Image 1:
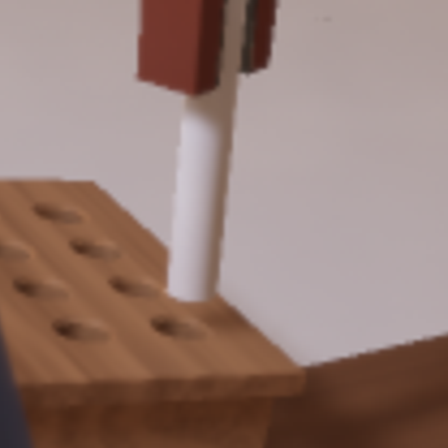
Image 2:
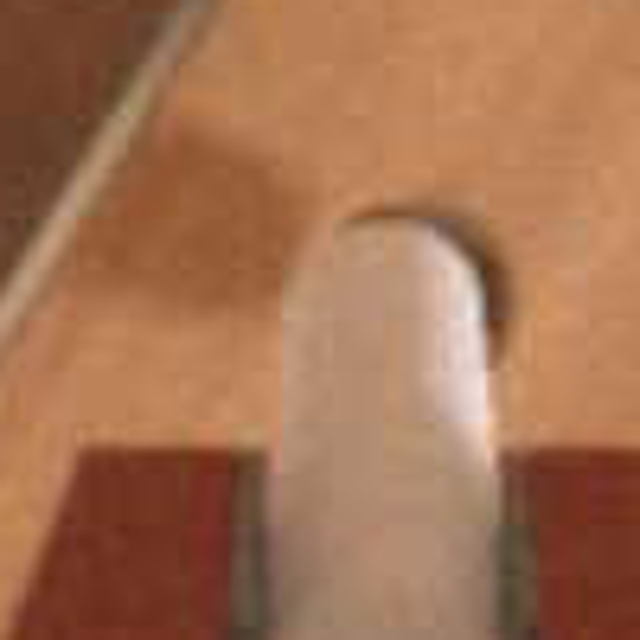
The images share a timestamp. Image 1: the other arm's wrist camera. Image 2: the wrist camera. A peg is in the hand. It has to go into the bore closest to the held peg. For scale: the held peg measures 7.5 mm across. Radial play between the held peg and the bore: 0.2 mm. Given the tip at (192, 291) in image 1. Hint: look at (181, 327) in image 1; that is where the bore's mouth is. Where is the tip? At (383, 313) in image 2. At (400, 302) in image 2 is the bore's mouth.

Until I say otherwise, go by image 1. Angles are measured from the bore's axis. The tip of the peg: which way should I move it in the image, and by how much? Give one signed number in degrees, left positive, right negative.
5°
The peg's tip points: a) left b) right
b
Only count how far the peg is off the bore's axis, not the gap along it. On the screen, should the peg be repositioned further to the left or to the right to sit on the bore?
It should be repositioned further to the left.
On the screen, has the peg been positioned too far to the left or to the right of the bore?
It has been positioned too far to the right.
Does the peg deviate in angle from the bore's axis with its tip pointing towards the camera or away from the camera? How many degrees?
4° away
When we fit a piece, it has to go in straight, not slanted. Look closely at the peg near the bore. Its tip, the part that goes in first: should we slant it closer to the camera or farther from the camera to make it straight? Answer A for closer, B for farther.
A
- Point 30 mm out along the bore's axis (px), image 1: (217, 140)
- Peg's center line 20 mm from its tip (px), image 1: (203, 168)
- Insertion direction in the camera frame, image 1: [-0.23, 0.93, 0.28]
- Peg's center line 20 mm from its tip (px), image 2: (383, 440)
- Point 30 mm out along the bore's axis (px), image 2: (312, 460)
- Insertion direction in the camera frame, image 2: [0.11, -0.12, 0.99]
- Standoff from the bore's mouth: 6 mm
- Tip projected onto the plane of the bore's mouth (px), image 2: (399, 285)
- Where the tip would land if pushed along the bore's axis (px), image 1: (184, 328)
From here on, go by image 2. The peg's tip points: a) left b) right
a
